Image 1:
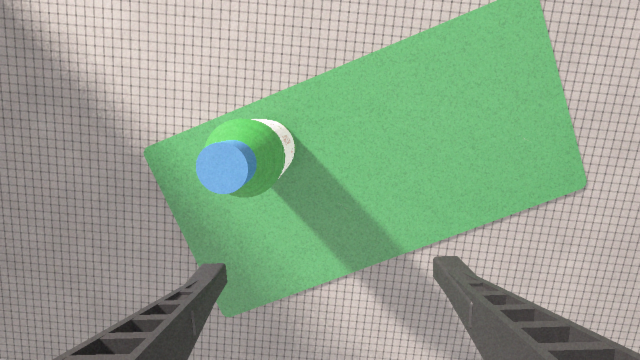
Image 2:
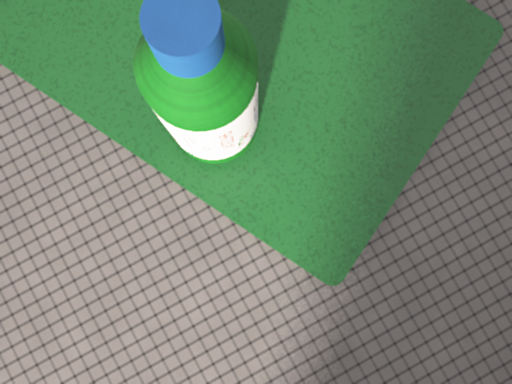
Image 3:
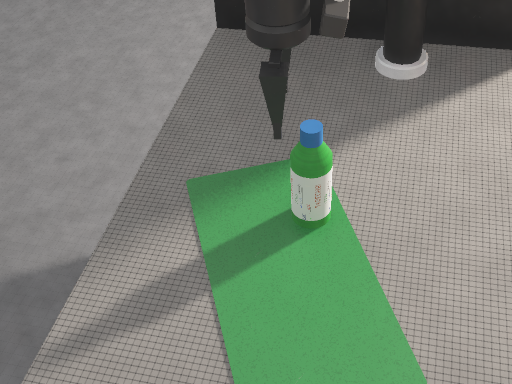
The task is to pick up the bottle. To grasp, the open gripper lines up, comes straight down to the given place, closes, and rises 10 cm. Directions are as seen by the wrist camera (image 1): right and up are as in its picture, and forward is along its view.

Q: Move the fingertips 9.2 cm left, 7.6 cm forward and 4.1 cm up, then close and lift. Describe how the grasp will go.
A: A finger hits the bottle on the way in.

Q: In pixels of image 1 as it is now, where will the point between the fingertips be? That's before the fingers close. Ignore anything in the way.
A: [172, 165]

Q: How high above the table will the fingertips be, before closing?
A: 13.2 cm

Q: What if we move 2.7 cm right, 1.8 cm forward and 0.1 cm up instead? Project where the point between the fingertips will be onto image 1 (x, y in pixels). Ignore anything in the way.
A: [391, 256]

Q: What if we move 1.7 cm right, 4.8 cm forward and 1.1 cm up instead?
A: [360, 223]
